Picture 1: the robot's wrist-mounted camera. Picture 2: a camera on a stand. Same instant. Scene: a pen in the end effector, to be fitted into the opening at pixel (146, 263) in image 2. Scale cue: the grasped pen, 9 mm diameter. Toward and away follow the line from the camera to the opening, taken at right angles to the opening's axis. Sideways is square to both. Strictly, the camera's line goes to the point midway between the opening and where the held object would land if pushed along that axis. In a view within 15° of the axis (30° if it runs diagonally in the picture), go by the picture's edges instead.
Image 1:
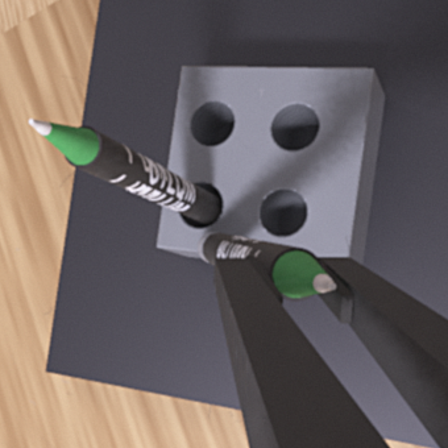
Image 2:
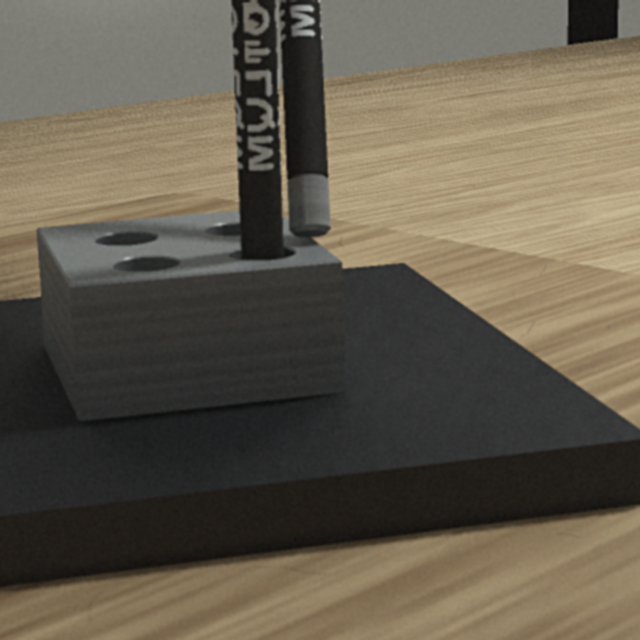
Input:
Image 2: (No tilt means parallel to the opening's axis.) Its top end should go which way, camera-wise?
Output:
Toward the camera.
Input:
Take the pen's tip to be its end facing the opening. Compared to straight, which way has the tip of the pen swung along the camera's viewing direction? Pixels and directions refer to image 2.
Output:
Toward the camera
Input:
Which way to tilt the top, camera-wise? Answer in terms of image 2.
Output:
Toward the camera.
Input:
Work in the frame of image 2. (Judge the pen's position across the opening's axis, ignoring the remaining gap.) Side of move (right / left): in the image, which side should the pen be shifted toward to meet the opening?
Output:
Left
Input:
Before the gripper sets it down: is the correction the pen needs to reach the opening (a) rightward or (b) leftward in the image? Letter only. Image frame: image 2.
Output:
b
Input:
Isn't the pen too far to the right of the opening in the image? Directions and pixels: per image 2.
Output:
Yes
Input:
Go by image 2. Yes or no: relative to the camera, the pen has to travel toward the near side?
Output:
Yes
